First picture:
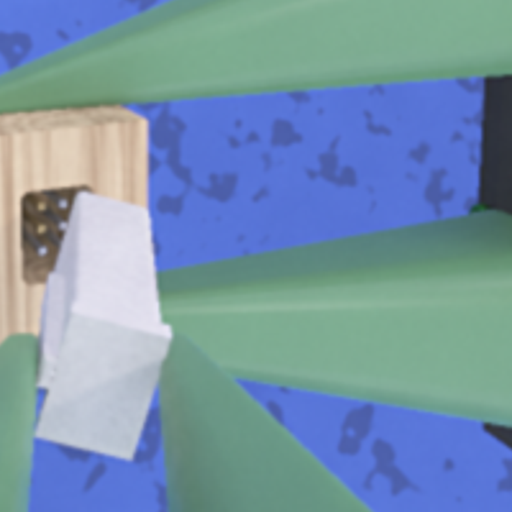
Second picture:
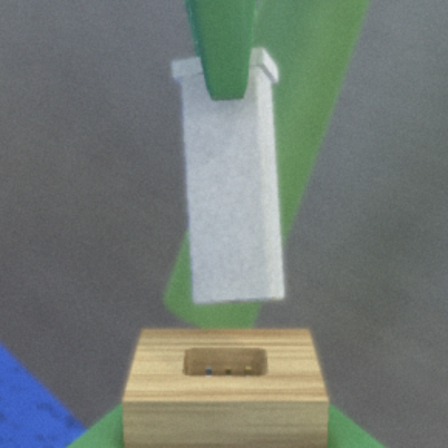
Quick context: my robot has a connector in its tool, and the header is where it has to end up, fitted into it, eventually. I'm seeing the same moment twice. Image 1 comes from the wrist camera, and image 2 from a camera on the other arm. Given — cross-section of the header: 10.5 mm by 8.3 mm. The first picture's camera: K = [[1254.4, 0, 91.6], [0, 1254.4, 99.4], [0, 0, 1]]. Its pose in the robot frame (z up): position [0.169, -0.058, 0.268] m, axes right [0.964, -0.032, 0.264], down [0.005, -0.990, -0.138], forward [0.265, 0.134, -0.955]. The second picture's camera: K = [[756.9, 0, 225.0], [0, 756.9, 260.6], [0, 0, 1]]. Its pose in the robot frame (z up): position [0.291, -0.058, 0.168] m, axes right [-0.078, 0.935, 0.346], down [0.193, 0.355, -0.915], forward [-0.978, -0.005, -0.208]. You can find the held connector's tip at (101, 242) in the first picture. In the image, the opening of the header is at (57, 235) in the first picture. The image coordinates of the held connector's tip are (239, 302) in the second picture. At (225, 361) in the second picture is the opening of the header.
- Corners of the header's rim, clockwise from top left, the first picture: (19, 192), (93, 183), (94, 275), (22, 287)
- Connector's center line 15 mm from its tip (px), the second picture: (232, 178)
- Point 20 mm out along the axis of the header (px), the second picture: (225, 205)
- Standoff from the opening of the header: 8.5 mm
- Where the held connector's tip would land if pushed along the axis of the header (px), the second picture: (239, 366)
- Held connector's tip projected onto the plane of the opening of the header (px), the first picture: (71, 217)
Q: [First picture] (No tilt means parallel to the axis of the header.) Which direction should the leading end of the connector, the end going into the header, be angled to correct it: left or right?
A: left
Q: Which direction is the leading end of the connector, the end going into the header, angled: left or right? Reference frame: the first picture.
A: right
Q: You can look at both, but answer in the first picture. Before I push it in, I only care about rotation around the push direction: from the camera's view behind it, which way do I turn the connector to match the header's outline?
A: Counterclockwise
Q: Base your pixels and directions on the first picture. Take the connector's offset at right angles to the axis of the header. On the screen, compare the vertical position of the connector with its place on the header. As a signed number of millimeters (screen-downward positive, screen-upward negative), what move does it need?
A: +1.7 mm
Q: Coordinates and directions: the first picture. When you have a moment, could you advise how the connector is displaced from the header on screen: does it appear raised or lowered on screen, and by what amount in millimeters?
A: Raised, 1.7 mm
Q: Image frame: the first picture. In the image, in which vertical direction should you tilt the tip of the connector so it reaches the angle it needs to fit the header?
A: Down
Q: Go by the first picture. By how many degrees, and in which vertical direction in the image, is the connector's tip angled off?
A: 4° up
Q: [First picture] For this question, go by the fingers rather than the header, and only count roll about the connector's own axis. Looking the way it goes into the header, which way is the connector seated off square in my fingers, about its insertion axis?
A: Clockwise
